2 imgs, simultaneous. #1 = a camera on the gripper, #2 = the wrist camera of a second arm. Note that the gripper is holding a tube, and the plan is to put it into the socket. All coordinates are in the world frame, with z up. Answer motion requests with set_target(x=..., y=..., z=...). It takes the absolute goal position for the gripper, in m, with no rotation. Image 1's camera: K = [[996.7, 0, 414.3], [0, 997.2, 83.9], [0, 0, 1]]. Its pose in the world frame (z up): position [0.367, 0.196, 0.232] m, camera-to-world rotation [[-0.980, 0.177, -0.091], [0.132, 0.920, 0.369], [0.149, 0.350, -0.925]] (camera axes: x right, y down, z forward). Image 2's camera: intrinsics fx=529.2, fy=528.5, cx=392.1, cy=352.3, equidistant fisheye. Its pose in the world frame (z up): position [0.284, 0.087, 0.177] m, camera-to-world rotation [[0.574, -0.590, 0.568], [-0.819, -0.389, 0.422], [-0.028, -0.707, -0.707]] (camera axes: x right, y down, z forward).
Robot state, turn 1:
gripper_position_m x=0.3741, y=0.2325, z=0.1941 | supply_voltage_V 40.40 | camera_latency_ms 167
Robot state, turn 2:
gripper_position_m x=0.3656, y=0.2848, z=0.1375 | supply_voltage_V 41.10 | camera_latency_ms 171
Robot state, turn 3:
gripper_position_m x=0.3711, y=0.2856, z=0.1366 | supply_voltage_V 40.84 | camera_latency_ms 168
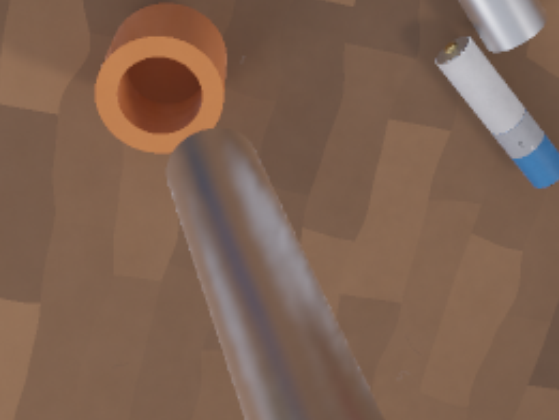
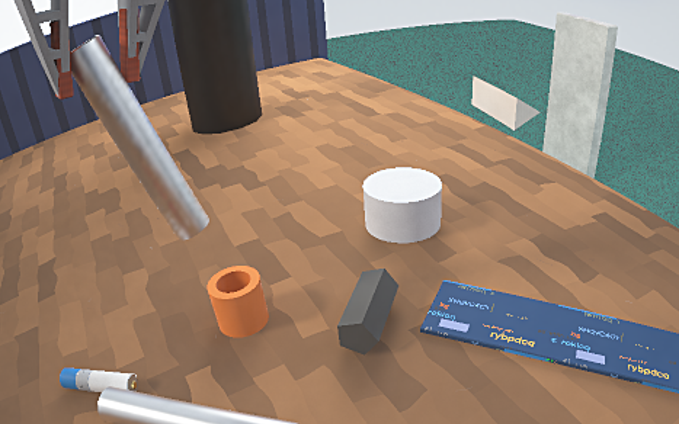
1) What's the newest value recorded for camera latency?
168 ms
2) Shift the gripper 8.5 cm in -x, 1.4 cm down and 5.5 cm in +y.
set_target(x=0.2861, y=0.3406, z=0.1226)
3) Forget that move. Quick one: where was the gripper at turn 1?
x=0.3741, y=0.2325, z=0.1941
